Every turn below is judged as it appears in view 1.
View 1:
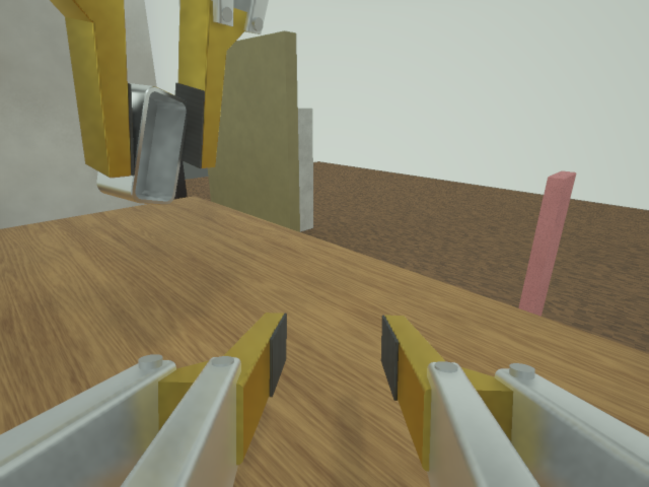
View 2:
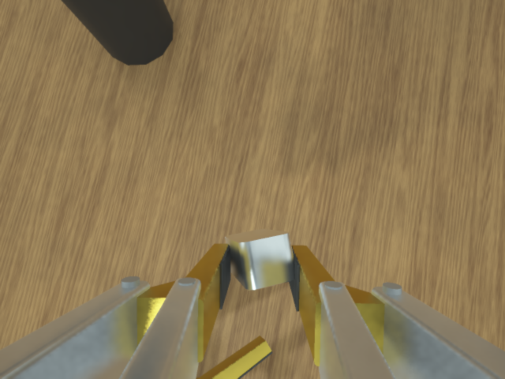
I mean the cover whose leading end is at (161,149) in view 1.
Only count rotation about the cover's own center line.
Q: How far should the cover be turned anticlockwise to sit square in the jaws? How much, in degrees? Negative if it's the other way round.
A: 16
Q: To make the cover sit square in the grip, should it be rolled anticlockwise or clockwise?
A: anticlockwise
